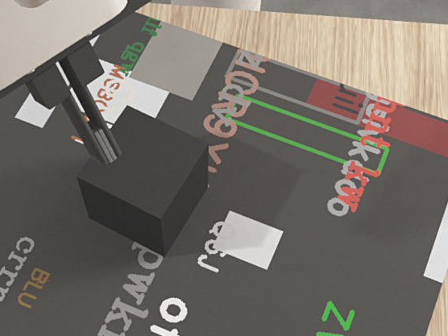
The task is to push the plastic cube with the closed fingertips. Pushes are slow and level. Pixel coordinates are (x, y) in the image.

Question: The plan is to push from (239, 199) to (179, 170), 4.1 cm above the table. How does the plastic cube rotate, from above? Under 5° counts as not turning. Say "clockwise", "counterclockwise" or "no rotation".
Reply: counterclockwise
